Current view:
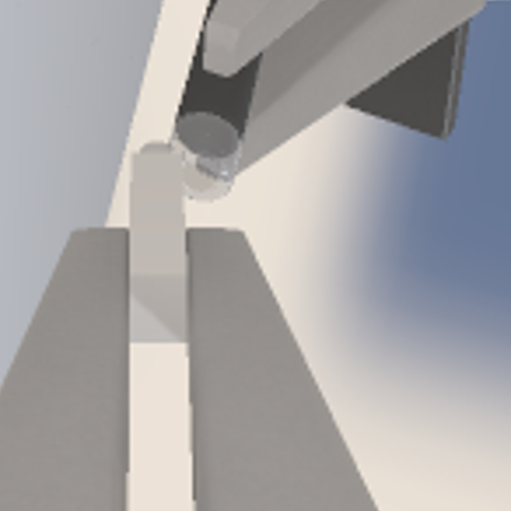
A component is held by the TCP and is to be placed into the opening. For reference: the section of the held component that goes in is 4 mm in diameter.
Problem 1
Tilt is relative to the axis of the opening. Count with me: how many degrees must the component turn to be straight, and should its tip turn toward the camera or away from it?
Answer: 16 degrees, toward the camera.
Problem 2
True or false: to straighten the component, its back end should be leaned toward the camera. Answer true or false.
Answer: false
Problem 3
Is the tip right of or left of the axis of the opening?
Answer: Left
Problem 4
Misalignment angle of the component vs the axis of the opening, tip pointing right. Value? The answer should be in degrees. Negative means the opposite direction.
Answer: -10
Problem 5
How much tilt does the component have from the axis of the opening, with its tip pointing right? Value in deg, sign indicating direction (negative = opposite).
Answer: -10
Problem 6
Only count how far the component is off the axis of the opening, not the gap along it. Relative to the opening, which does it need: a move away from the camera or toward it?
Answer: away
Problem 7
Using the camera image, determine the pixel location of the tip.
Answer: (156, 156)
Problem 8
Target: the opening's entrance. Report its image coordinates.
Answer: (196, 177)
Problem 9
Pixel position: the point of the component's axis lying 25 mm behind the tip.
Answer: (158, 306)
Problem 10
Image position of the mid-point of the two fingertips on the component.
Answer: (157, 241)
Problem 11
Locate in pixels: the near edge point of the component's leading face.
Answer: (159, 140)
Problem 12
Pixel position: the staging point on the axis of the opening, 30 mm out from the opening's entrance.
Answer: (136, 411)
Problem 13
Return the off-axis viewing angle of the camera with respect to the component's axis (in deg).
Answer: 33°
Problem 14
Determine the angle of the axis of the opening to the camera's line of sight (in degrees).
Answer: 48°
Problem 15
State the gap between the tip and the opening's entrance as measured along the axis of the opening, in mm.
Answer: 3 mm
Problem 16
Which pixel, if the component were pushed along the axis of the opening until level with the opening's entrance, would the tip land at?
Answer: (162, 134)
